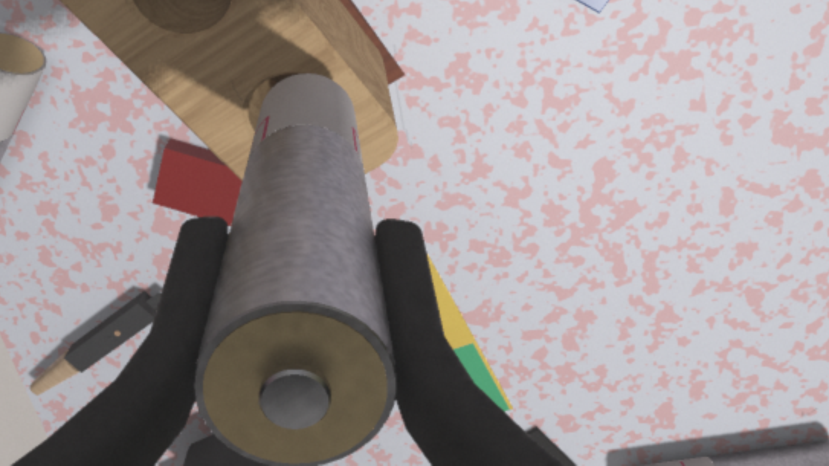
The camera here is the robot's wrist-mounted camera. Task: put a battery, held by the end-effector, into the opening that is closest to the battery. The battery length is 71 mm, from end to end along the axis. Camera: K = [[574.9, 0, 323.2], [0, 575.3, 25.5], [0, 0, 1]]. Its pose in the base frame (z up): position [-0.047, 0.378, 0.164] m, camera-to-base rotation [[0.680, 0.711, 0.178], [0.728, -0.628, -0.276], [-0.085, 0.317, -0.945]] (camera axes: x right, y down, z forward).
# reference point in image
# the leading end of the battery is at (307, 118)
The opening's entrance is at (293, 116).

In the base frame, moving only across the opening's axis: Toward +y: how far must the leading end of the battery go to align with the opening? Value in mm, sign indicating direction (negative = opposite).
-7

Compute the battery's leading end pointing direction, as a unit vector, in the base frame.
[-0.01, -0.12, -0.99]

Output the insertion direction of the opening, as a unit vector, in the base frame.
[-0.15, 0.02, -0.99]

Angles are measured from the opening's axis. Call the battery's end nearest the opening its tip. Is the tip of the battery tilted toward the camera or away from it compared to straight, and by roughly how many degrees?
Away from the camera, 12°

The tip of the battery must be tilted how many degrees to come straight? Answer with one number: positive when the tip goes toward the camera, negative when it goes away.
+12°

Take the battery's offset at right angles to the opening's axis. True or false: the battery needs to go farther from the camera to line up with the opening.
True
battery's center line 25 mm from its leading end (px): (305, 174)
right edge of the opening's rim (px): (340, 118)
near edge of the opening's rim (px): (295, 76)
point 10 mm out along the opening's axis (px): (292, 142)
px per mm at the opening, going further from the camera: 3.5
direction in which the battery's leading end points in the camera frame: [-0.01, -0.24, 0.97]
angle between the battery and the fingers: 11°
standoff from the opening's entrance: 10 mm
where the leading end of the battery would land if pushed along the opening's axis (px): (308, 94)
